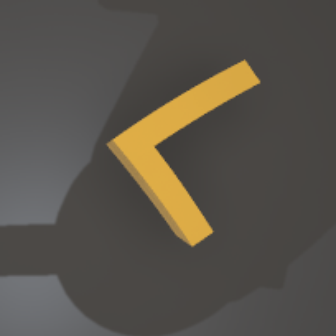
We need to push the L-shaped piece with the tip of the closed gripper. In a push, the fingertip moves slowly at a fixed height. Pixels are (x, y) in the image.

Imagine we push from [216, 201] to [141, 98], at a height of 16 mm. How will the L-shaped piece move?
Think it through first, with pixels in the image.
In the image, it goes mostly up.
The center of mass is at [176, 142].
The push's line passes through the center of mass.
Pushing up, through the center of mass, slides it with almost no turn.
Answer: It slides along with almost no turn.
